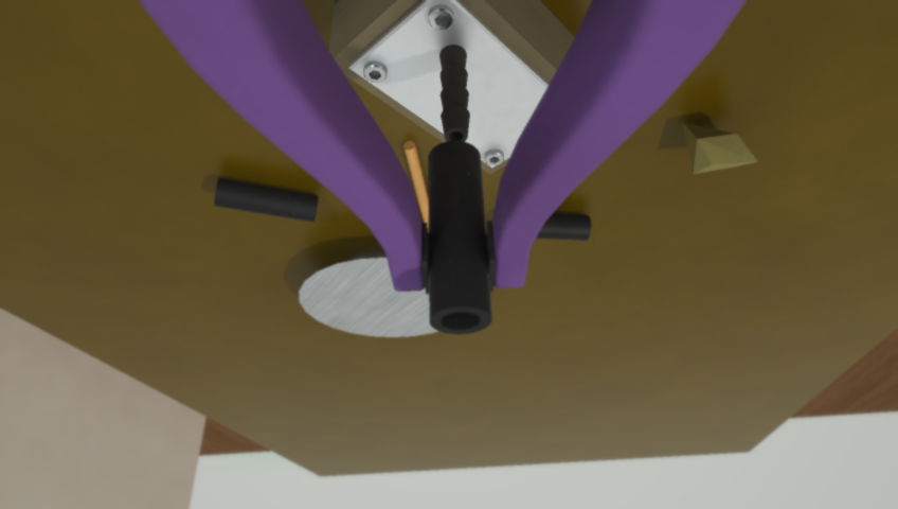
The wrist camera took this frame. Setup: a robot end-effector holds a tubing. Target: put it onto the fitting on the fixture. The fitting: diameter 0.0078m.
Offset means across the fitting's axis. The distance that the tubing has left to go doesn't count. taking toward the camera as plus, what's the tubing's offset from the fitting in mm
+6 mm
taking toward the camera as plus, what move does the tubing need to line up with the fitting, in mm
-6 mm
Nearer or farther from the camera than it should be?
nearer
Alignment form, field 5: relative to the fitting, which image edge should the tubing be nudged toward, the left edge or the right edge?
Right edge
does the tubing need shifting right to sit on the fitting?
yes
